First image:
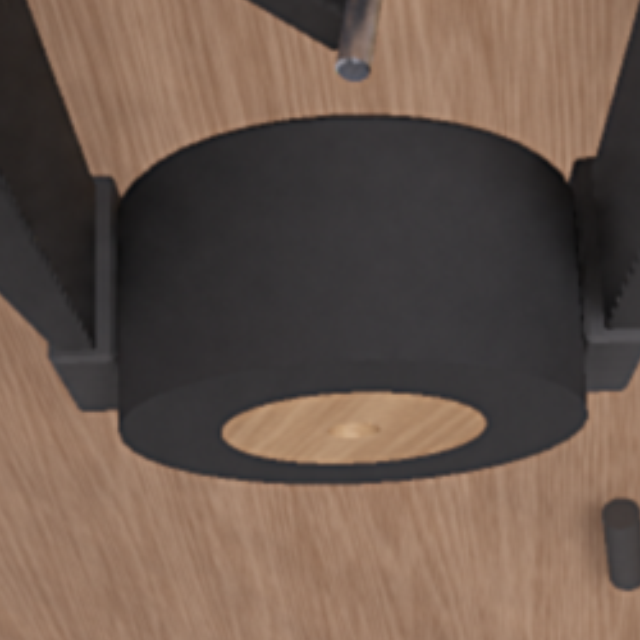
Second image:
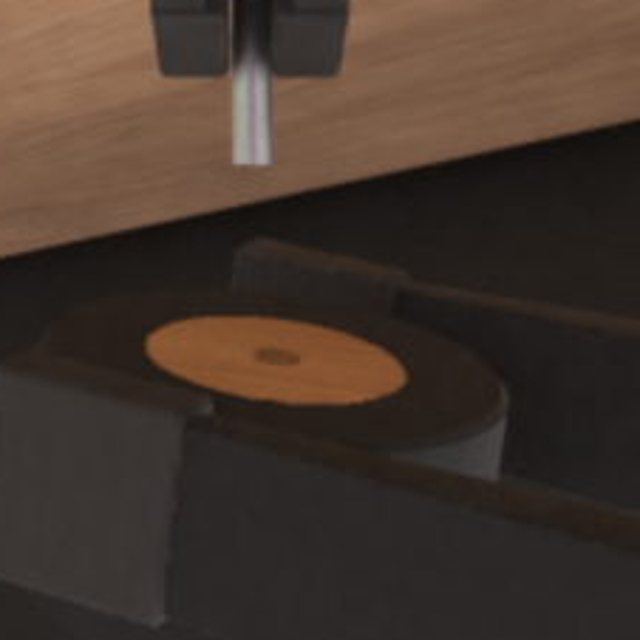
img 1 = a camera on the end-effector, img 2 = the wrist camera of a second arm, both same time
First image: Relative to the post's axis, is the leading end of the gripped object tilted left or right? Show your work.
Leading end at (345,208)
20 mm back along its center line: (353,416)
If it were straight, that would be at (316,396)
The difference has a component of 40.9 px right
At about 11.25 px/mm, that's 40.9 / 11.25 = 3.6 mm
Its tail end leans asin(3.6 / 20) = 10° that way, so its leading end points left
Answer: left

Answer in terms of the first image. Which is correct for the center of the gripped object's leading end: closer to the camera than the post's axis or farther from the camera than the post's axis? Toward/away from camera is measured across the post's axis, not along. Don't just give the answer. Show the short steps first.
The first image: leading end at (345,208), post at (352,72)
The second image: leading end at (275,357), post at (253,167)
Let g be the gap along the axis, d the offset away from the first image's camera, and s the offset to the right in the first image
s ≈ 1.4 mm
In the first image it looks 12.4 mm out along the axis: 0.78 g + 0.63 d = 12.4
In the second image it looks 1.7 mm across the axis (right is positive): -0.96 d + 0.29 s = 1.7
Solving: g = 17.0 mm, d = -1.3 mm
Answer: closer

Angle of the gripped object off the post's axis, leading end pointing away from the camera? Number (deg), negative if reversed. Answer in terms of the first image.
-12

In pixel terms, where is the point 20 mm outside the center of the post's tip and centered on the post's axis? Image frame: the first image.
(325,241)

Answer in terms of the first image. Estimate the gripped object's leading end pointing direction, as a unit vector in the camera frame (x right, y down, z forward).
[-0.04, -0.97, 0.25]

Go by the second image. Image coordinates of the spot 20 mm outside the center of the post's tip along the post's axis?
(257,392)

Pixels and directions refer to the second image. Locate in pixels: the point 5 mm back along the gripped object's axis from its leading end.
(269,409)

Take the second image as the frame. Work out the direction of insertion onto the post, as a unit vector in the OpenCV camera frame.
[-0.02, -1.00, 0.00]

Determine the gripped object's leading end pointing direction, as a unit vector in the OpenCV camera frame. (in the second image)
[0.12, -0.97, -0.23]

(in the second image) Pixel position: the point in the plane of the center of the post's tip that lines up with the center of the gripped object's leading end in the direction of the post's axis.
(272,167)

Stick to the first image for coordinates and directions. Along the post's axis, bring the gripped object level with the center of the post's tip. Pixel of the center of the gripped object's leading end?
(368,65)
